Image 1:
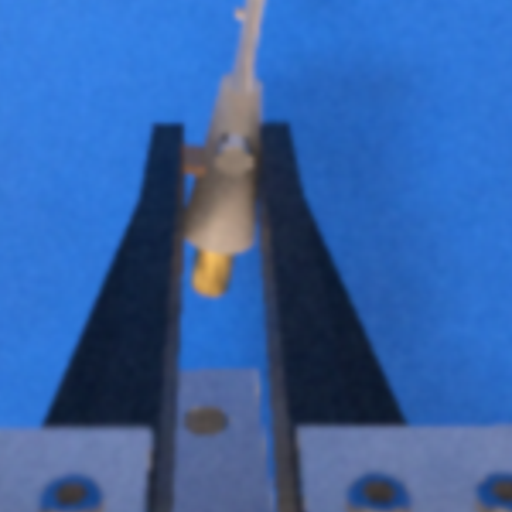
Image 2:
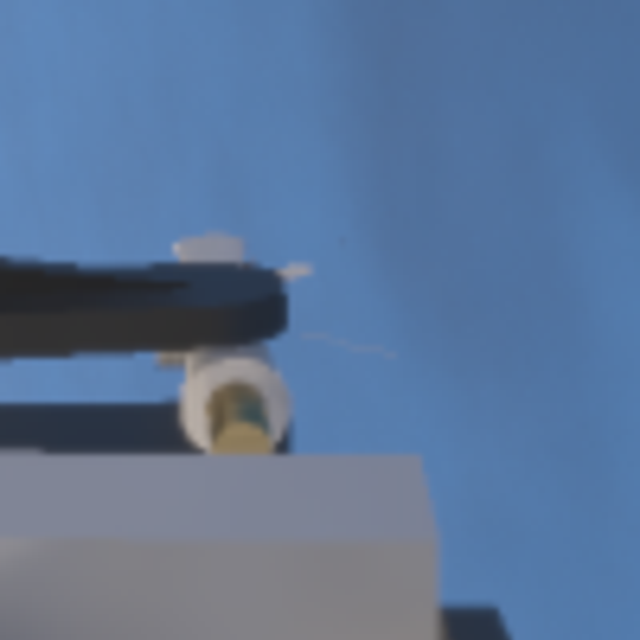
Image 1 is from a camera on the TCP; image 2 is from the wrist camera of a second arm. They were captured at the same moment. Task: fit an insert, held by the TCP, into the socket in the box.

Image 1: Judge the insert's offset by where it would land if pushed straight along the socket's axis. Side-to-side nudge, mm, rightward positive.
-0.7 mm

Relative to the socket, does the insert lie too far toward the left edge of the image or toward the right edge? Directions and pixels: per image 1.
It lies too far toward the right edge.

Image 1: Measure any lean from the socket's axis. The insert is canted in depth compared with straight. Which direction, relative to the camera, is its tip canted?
Away from the camera

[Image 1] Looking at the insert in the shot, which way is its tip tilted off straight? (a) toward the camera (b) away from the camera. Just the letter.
b

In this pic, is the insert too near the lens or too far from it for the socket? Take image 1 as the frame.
Too near

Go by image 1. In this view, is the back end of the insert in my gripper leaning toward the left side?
No

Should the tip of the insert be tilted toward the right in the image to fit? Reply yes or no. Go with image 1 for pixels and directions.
yes

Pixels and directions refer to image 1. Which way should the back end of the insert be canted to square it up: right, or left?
It should be canted left.
